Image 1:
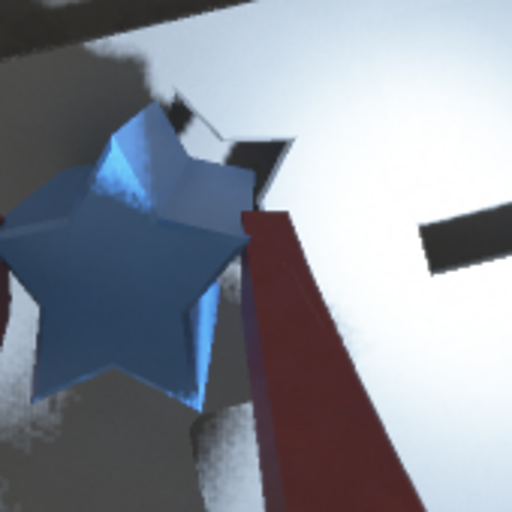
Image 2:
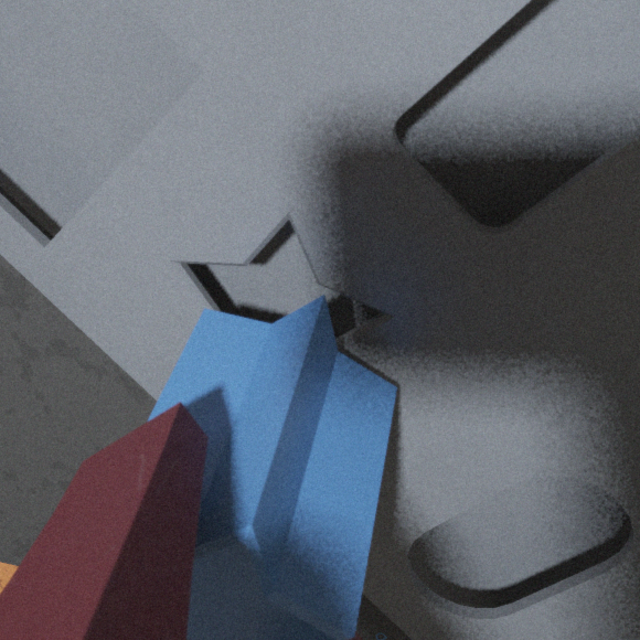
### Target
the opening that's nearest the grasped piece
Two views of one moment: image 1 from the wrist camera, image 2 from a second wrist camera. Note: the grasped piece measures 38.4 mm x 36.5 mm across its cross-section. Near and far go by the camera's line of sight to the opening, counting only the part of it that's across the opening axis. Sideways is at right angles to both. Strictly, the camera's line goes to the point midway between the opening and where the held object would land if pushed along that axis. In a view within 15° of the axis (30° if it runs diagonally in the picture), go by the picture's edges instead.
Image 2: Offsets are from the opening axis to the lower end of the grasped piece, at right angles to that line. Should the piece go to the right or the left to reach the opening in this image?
The left
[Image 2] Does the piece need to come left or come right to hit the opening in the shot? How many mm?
Left, 6.8 mm
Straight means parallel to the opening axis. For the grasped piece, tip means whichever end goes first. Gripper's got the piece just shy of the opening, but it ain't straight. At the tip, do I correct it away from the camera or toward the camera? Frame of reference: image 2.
Away
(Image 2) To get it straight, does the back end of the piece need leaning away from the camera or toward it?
Toward the camera
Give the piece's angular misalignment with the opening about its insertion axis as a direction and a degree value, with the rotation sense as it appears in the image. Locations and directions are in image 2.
clockwise 12.5 deg
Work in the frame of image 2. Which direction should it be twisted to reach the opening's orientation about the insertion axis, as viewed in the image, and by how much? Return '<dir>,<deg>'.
counterclockwise,12.5
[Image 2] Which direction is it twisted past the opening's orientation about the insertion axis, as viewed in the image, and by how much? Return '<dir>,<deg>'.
clockwise,12.5
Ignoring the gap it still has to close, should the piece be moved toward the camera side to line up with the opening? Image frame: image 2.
Yes
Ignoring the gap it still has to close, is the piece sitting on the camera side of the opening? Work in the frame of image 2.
No
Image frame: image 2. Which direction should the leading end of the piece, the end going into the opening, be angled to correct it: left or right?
right
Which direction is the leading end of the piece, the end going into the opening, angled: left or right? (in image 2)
left
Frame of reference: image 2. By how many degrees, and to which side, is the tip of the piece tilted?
4.1° to the left
